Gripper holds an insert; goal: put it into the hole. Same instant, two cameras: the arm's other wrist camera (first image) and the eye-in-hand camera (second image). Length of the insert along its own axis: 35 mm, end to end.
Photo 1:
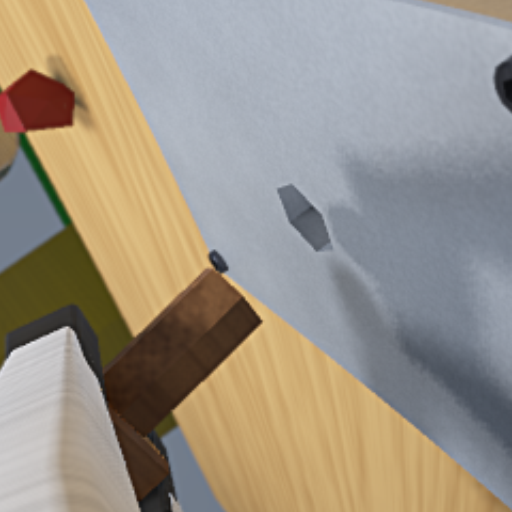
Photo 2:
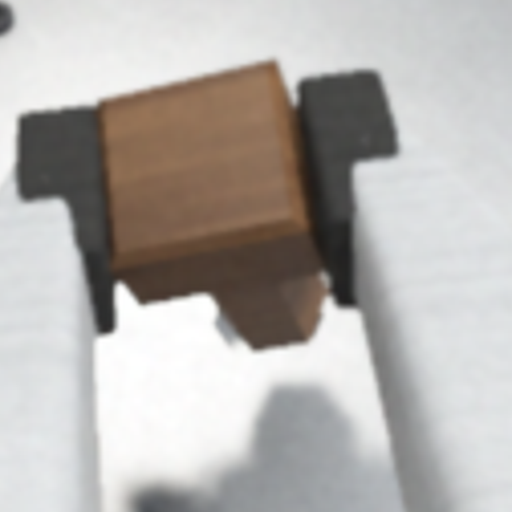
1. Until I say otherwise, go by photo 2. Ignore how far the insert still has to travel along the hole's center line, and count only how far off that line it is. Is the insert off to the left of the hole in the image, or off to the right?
It's off to the right.

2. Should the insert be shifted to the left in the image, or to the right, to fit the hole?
It should be shifted to the left.

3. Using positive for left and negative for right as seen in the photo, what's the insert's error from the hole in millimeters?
-0.8 mm

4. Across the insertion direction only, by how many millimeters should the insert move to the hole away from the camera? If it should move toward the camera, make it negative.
+5.1 mm

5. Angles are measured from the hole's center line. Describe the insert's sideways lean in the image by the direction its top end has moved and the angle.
Left, 11°

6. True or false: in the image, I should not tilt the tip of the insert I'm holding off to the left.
False
